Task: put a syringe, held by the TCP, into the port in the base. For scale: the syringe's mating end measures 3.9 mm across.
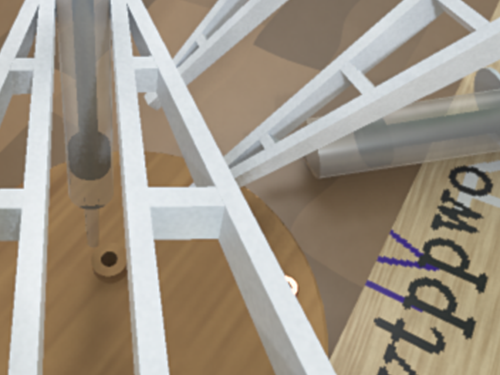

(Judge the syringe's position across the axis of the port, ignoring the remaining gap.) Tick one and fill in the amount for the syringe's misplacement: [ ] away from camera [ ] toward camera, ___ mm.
Away from camera, 2.8 mm
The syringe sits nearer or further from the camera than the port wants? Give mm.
Further, 2.8 mm.
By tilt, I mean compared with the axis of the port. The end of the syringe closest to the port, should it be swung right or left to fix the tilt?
It should be swung right.
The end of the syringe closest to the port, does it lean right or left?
It leans left.
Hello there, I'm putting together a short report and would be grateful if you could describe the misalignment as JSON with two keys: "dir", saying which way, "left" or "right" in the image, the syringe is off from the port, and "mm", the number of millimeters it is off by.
{"dir": "left", "mm": 2.9}
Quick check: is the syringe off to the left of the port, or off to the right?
It's off to the left.
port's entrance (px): (109, 258)
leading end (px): (93, 242)
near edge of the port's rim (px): (111, 266)
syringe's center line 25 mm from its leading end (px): (90, 174)
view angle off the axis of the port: 34°
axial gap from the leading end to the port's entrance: 4.6 mm
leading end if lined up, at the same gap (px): (106, 248)
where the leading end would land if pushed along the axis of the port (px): (96, 252)
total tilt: 8°
